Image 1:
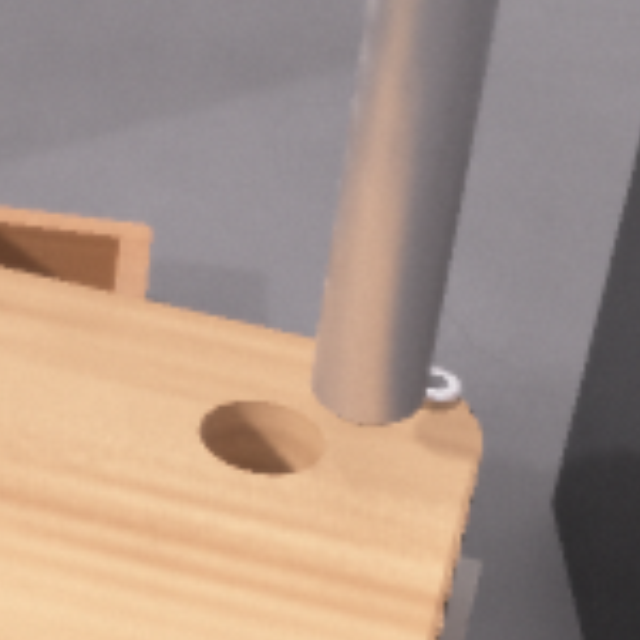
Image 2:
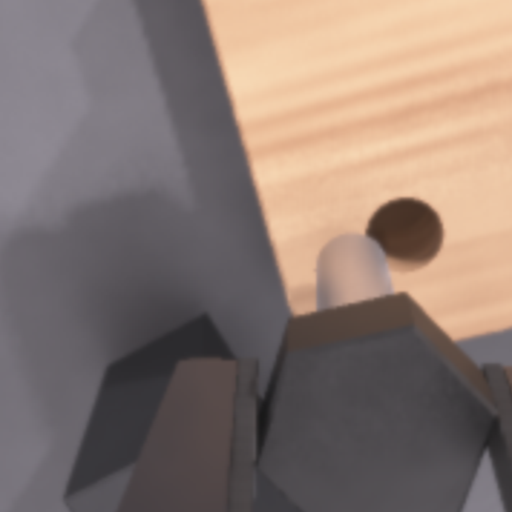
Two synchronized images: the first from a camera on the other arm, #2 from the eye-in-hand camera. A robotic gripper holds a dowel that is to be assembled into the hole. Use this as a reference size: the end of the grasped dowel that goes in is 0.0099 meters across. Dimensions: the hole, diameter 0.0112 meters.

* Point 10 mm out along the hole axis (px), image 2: (410, 257)
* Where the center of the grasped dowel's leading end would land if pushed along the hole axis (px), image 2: (349, 252)
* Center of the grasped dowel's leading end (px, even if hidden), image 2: (351, 265)
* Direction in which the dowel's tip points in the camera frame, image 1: [-0.07, 0.81, 0.59]
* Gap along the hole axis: 5.8 mm
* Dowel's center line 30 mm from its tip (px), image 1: (416, 102)
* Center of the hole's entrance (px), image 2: (404, 235)
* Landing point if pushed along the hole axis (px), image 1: (354, 456)
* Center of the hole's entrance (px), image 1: (262, 437)
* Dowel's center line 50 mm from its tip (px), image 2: (367, 385)
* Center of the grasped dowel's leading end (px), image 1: (365, 400)

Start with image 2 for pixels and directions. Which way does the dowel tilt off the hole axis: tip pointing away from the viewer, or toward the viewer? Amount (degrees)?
Away, 4°

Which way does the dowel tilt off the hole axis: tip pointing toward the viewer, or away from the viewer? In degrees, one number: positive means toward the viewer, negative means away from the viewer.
-4
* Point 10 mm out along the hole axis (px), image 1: (278, 341)

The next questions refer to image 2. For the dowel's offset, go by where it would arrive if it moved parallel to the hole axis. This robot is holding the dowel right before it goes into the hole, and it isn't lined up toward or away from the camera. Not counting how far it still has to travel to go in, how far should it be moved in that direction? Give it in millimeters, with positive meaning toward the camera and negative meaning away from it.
+0.9 mm

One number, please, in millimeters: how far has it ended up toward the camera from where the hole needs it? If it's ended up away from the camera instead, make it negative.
-0.9 mm

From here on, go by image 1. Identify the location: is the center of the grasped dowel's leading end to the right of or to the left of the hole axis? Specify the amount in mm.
Right, 8.1 mm

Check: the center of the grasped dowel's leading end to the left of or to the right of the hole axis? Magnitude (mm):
Right, 8.1 mm
